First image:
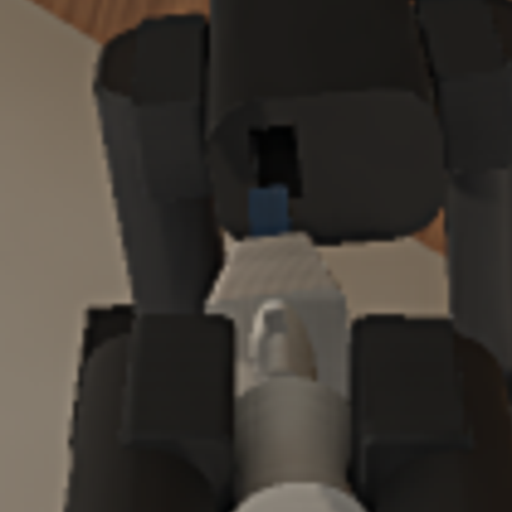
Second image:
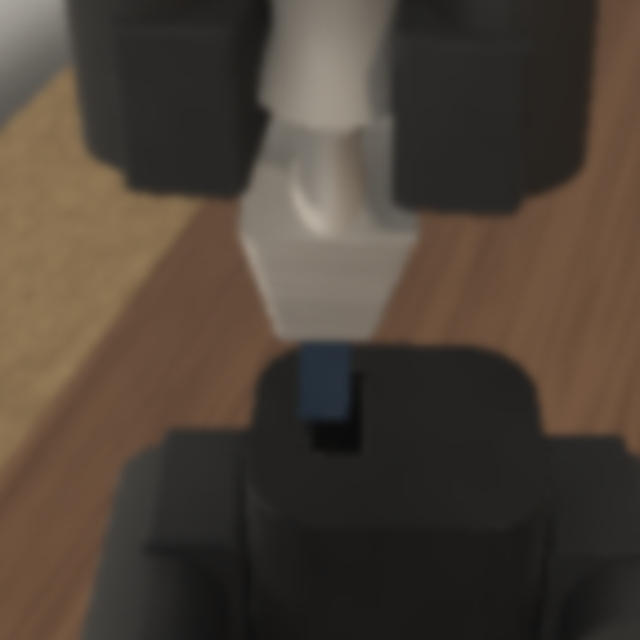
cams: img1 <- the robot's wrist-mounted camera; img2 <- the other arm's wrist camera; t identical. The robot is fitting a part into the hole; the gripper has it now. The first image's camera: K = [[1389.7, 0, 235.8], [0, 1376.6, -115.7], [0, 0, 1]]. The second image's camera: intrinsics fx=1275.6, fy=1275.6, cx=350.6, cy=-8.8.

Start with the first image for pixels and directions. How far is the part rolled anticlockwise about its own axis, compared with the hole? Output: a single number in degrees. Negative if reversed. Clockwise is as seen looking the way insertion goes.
1.6

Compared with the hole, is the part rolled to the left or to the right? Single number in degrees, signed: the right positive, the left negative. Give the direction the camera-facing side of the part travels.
-1.6

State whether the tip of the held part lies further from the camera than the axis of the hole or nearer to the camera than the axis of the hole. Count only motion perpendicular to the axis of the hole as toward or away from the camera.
further

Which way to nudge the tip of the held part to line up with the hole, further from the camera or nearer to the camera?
nearer
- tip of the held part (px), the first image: (272,218)
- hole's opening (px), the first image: (276,163)
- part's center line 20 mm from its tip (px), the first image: (282,338)
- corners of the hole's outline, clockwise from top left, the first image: (248,129), (294,124), (303,196), (258,200)
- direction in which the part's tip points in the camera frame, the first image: [-0.03, -0.43, 0.90]
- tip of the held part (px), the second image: (323,381)
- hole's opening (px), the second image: (335,409)
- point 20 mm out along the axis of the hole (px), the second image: (335,247)
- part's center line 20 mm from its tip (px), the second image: (328,208)
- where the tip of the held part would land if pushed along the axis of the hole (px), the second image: (323,432)
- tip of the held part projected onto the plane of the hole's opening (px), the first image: (270,184)
